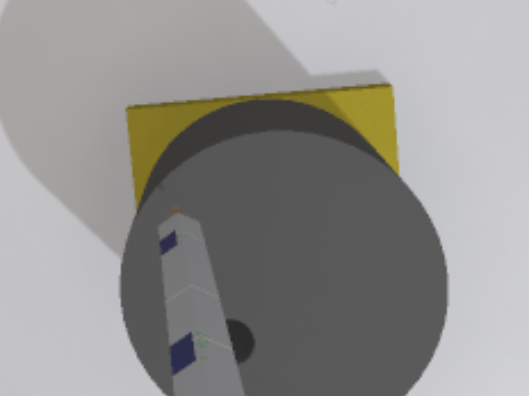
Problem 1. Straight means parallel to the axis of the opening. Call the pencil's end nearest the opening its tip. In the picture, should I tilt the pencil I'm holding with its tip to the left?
No

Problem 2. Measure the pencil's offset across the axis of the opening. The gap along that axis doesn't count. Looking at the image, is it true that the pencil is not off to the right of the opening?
Yes

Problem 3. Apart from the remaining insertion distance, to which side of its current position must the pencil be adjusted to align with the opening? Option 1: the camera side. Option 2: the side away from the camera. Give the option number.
2

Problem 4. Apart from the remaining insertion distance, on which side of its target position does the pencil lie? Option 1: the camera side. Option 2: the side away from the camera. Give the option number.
1

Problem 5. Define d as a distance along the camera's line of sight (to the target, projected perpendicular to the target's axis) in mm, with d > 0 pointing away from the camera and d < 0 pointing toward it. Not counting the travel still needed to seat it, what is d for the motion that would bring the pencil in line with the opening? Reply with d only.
34.4
